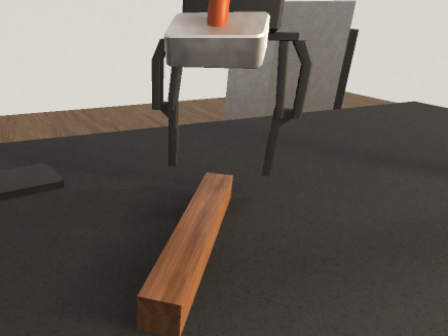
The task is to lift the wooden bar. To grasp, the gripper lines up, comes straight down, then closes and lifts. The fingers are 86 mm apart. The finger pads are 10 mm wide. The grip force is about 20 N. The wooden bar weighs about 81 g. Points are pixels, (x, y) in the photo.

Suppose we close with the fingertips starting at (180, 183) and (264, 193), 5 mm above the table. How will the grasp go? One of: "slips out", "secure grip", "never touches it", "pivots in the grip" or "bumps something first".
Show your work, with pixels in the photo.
Way in: clear.
Between the pads: nothing. They close 7 mm to the side of it.
Answer: never touches it
